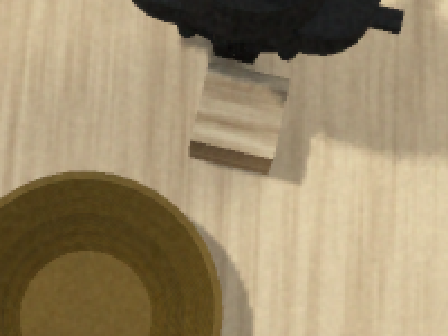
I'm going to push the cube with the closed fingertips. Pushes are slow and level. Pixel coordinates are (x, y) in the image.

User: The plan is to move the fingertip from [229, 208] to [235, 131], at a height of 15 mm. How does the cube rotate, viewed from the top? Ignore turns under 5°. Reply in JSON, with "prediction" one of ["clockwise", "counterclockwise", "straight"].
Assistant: {"prediction": "straight"}
